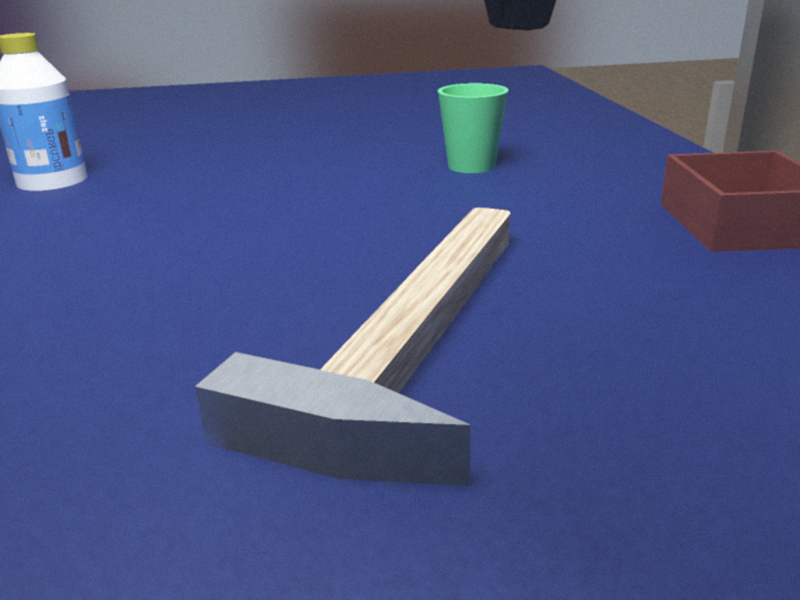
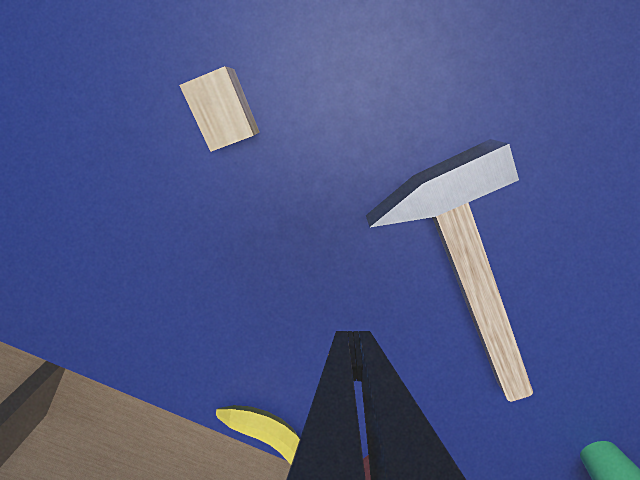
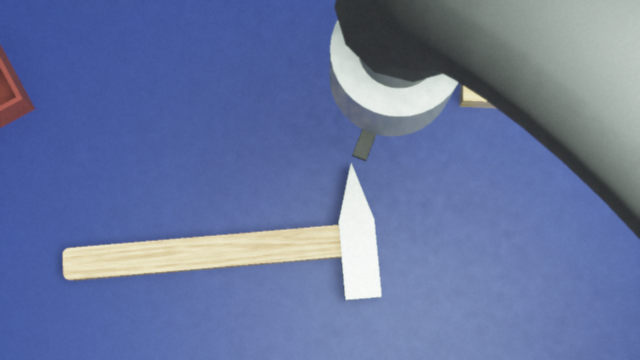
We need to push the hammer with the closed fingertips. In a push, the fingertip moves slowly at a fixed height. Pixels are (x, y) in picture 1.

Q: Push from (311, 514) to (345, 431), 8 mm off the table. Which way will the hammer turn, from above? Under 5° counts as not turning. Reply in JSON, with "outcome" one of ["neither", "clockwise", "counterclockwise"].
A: {"outcome": "counterclockwise"}
